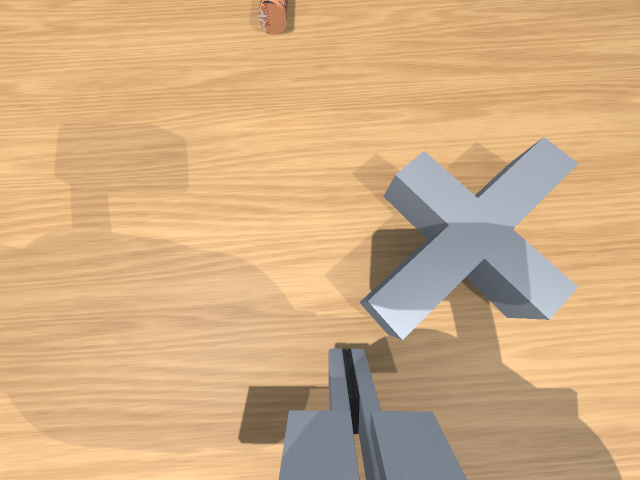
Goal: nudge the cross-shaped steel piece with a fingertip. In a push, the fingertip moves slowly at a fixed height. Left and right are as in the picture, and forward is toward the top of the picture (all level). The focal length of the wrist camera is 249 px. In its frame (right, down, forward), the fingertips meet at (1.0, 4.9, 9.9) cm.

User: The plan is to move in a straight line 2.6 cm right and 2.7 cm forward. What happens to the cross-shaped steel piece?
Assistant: It slides along with almost no turn.

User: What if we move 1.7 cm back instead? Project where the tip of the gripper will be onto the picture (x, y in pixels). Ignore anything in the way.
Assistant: (347, 413)
